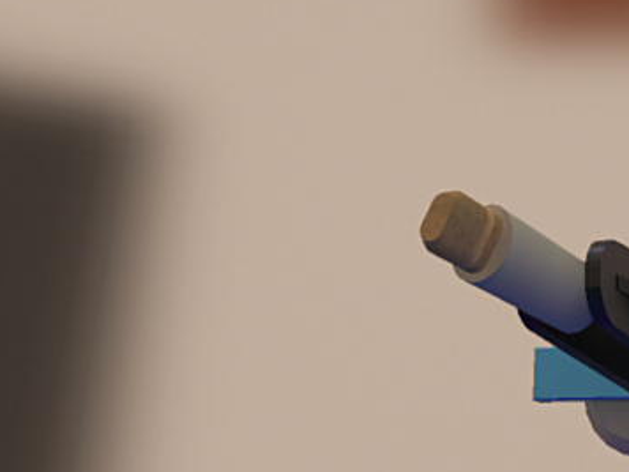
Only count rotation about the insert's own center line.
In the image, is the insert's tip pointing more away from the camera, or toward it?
toward
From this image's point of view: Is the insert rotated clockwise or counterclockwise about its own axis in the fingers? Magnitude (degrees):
clockwise, 24.3°
